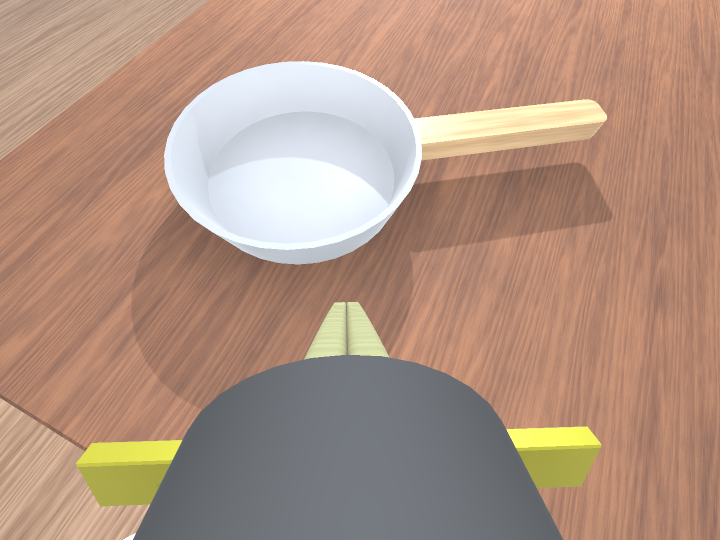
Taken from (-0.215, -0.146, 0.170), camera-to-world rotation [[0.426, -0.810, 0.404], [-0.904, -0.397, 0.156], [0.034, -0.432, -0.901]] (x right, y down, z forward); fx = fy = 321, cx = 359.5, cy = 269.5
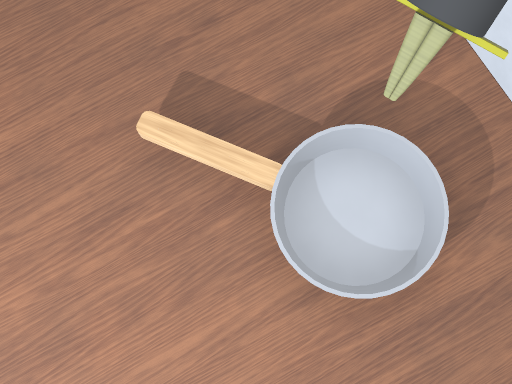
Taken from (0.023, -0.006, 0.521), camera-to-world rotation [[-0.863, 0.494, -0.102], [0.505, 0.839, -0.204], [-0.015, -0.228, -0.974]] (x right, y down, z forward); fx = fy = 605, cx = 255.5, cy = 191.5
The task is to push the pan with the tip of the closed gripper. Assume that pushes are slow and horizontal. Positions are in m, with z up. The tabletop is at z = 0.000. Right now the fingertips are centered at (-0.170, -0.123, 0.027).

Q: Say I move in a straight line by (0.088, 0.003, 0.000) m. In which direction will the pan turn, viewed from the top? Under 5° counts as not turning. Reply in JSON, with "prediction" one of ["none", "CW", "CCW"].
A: {"prediction": "CCW"}
